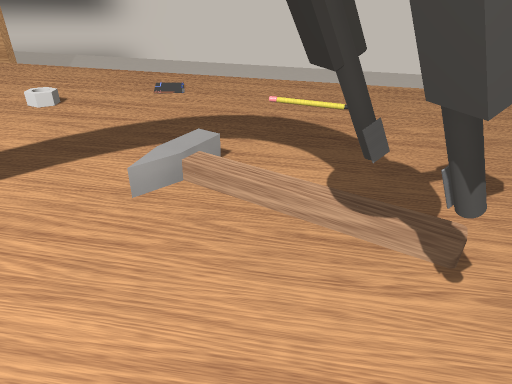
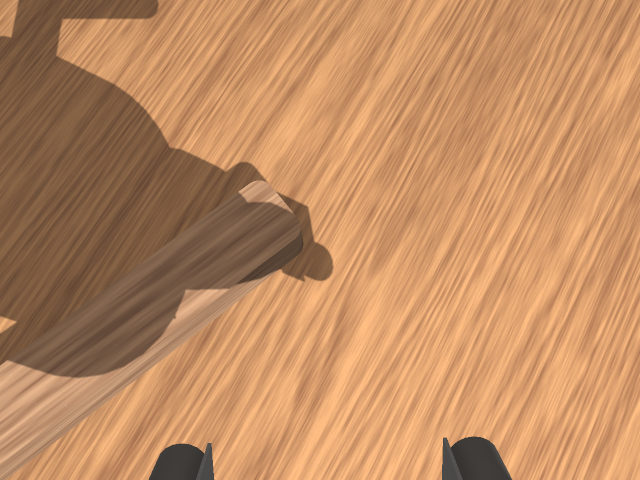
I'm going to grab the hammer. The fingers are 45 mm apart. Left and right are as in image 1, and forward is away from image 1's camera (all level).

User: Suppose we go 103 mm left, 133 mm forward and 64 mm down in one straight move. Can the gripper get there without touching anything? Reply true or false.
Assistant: false
